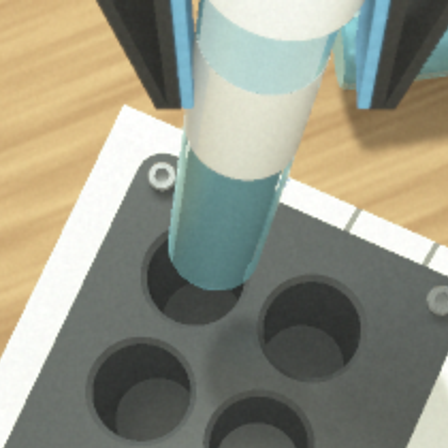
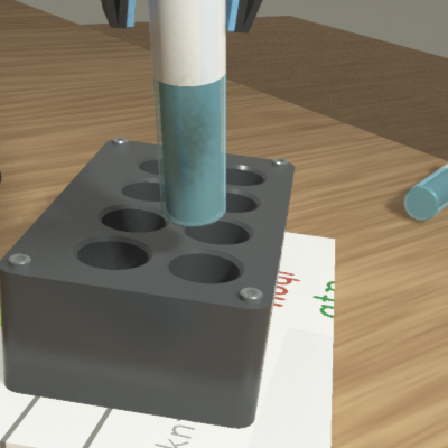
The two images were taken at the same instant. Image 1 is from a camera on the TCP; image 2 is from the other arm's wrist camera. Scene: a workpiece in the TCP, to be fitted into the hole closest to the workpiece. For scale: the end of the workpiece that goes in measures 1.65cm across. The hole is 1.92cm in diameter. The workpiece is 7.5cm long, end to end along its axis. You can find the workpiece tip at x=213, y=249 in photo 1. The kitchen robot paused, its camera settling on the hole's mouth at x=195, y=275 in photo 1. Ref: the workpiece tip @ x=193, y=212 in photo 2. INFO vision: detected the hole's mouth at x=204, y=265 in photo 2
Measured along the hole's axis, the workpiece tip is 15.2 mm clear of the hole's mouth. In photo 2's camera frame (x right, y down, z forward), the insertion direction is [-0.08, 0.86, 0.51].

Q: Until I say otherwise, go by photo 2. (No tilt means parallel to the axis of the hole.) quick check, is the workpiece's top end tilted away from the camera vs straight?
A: no
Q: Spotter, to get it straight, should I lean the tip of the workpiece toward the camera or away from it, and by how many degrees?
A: Toward the camera, 10°
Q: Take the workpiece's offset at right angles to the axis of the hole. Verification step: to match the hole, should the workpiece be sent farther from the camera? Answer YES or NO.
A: YES
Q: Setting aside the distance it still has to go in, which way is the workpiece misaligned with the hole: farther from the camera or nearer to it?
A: Nearer
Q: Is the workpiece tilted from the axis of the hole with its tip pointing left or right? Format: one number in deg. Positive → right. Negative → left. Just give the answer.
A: 6
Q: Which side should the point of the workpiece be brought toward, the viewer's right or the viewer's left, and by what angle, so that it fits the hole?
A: The viewer's left, 6°
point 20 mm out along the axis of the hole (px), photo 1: x=188, y=238
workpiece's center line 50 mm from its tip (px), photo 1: x=257, y=62
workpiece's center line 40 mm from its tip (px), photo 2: x=188, y=57
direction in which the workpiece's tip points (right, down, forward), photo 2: [0.02, 0.77, 0.64]
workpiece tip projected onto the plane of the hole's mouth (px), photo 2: x=189, y=265
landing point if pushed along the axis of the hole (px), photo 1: x=216, y=277
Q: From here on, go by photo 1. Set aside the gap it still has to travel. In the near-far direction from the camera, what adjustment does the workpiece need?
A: Move it farther from the camera.
